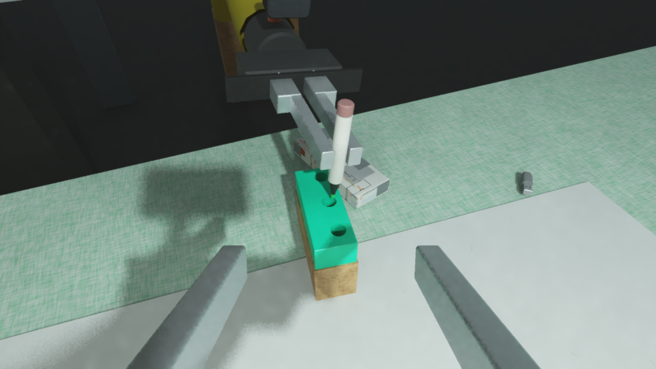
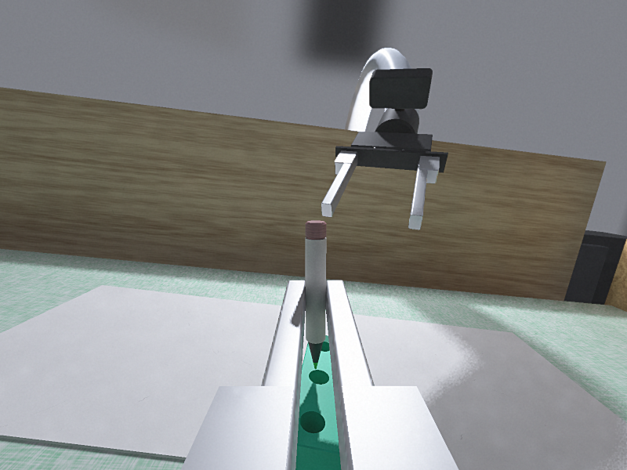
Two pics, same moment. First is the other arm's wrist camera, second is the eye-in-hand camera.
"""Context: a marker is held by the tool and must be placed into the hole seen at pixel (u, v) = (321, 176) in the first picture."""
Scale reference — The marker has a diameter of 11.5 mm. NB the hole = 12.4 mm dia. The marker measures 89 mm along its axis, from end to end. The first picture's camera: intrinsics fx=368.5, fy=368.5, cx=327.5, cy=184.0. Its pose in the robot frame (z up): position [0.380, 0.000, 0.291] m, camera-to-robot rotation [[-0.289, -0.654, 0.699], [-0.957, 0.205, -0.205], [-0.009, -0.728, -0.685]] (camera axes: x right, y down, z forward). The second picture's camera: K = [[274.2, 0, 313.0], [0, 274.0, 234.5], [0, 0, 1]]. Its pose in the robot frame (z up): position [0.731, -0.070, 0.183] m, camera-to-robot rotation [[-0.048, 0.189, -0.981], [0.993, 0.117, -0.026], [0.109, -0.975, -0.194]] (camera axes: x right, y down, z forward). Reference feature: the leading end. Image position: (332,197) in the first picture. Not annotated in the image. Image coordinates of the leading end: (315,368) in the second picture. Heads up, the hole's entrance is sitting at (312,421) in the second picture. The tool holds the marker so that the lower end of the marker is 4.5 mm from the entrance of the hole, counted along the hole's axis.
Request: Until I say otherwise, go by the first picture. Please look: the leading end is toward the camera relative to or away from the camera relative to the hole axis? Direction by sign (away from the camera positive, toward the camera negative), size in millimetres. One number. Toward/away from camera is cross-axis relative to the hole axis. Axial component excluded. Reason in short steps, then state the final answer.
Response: The first picture: leading end at (332,197), hole at (321,176)
The second picture: leading end at (315,368), hole at (312,421)
Let g be the gap along the axis, d the offset away from the first picture's camera, and s the offset to the right in the first picture
s ≈ 9.4 mm
In the first picture it looks -17.6 mm out along the axis: 0.74 g + 0.67 d - 0.01 s = -17.6
In the second picture it looks 26.2 mm out along the axis: 0.7 g - 0.69 d + 0.16 s = 26.2
Solving: g = 4.6 mm, d = -31.2 mm
Answer: -31.2

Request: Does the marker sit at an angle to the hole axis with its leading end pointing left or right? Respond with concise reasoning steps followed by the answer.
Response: Leading end at (332,197)
50 mm back along its center line: (339,149)
If it were straight, that would be at (332,150)
The difference has a component of 7.1 px right
At about 1.36 px/mm, that's 7.1 / 1.36 = 5.2 mm
Its top leans asin(5.2 / 50) = 6° that way, so its leading end points left
Answer: left

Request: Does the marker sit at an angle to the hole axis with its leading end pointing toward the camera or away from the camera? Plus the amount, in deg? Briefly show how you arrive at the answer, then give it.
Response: Leading end at (332,197)
50 mm back along its center line: (339,149)
If it were straight, that would be at (332,150)
The difference has a component of 1.3 px away from the camera
At about 0.84 px/mm, that's 1.3 / 0.84 = 1.5 mm
Its top leans asin(1.5 / 50) = 2° that way, so its leading end points toward the camera
Answer: toward, 2°
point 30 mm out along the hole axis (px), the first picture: (320,150)
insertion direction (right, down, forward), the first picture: [0.01, 0.73, 0.69]
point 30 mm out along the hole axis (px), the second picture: (319,367)
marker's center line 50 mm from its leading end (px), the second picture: (315,289)
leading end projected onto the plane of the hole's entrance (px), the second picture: (314,375)
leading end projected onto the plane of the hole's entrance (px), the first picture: (332,201)
